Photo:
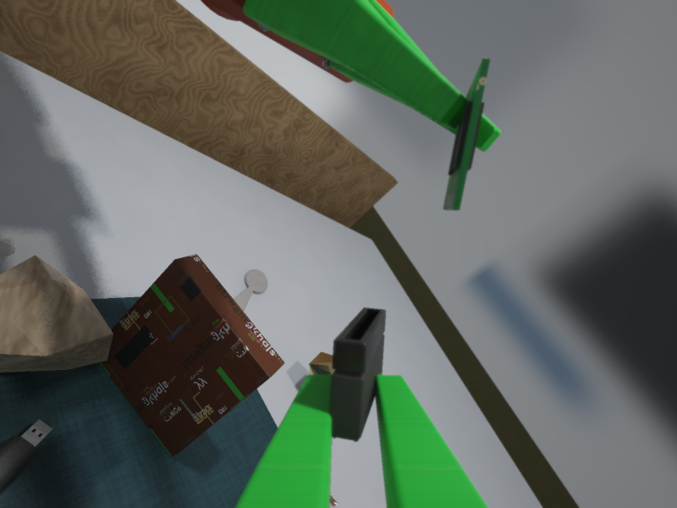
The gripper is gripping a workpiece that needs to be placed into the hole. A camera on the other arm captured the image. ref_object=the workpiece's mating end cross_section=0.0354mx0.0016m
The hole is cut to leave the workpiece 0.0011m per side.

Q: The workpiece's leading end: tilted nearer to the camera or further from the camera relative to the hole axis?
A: Further
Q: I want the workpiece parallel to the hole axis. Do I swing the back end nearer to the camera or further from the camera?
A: Further
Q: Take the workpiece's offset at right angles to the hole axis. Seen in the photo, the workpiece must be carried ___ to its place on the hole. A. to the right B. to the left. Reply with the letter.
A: B
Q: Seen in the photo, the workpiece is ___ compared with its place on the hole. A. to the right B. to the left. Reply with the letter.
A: A
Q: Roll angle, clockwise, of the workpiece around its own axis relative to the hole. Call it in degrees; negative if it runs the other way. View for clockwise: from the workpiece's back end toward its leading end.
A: -2
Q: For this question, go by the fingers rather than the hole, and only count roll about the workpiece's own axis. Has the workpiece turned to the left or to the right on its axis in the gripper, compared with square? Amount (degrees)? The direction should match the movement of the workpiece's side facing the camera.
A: 24° right
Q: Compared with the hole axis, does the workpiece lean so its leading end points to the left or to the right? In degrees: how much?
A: 7° left
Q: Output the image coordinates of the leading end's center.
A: [449, 210]
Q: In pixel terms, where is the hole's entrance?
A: [364, 321]
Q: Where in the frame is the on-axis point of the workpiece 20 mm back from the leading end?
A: [464, 135]
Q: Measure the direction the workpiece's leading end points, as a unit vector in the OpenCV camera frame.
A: [-0.16, 0.98, 0.13]
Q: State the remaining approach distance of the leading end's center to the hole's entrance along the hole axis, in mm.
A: 32.3 mm
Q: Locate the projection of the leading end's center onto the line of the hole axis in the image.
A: [371, 206]
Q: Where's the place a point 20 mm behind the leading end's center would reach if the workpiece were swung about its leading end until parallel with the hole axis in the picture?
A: [455, 135]
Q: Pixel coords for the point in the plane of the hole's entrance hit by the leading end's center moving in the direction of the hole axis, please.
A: [441, 327]
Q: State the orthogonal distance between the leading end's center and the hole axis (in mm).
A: 21.3
